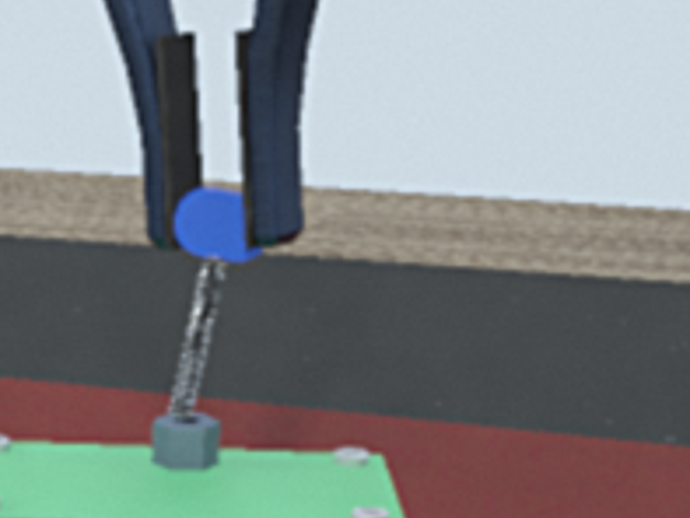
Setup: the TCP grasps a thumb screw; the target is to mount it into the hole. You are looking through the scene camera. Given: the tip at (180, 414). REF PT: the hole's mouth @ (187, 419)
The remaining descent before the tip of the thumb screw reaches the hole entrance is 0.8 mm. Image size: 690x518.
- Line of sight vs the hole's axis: 76.2 degrees
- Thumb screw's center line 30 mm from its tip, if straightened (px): (190, 235)
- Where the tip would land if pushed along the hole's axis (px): (180, 419)

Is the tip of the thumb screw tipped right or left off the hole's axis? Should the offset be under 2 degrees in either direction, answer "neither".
Left

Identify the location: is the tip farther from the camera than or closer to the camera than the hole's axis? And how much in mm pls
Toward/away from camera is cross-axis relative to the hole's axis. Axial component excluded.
Unclear from this view: probably between 2.0 mm closer and 9.0 mm farther. I'd look again from closer, or from another side.
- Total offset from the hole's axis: 1.2 mm
